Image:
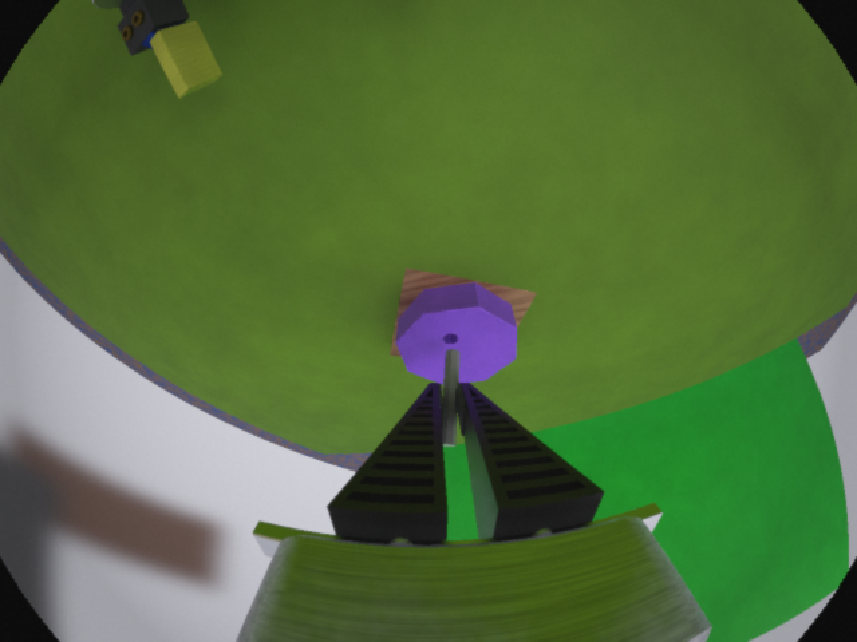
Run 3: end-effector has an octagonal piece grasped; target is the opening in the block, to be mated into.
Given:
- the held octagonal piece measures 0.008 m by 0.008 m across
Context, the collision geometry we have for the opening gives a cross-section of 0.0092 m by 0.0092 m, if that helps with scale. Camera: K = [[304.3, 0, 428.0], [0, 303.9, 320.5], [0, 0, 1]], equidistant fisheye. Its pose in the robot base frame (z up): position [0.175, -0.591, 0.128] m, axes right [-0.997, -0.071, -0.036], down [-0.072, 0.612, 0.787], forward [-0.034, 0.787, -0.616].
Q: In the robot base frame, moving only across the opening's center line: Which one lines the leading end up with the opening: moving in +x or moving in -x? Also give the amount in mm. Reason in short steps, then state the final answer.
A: Move right ≈ -0.9 mm, along [-0.99, -0.16, -0.03]
Move away from the camera ≈ 1.2 mm, along [-0.16, 0.98, 0.11]
x: -0.9 × -0.99 + 1.2 × -0.16 = 0.7 mm
Final answer: 0.7 mm +x
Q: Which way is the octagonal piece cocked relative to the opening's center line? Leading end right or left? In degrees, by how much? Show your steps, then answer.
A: Leading end at (452, 352)
50 mm back along its center line: (447, 440)
If it were straight, that would be at (456, 434)
The difference has a component of 8.9 px left
At about 2.04 px/mm, that's 8.9 / 2.04 = 4.4 mm
Its rear end leans asin(4.4 / 50) = 5° that way, so its leading end points right
Final answer: 5° right
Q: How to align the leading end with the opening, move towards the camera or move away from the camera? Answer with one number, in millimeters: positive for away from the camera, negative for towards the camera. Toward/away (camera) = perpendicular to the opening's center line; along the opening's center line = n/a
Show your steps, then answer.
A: Leading end at (452, 352), opening at (450, 339)
Gap along the axis ≈ 11.1 mm
Pushed straight in, it lands at (451, 337)
Its miss has a component of 1.3 px towards the camera
Scale that way ≈ 1.1 px/mm
Offset = 1.3 / 1.1 = 1.2 mm
Final answer: 1.2
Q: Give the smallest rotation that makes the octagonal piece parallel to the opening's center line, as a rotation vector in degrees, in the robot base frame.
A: [12, -3, 0]
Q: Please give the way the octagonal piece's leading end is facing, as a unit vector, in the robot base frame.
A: [-0.04, -0.10, -0.99]
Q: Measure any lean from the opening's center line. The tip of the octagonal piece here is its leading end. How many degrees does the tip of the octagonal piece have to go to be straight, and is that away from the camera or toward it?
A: 11°, away from the camera
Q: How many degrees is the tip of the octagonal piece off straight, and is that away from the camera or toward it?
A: 11°, toward the camera
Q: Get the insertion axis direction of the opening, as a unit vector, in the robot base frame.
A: [0.01, 0.11, -0.99]
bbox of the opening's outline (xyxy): [442, 333, 458, 344]
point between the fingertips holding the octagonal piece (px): (449, 396)
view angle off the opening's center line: 49°
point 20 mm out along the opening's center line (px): (451, 366)
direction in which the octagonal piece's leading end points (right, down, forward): [0.08, -0.84, 0.53]
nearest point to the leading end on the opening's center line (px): (451, 353)
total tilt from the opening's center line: 13°
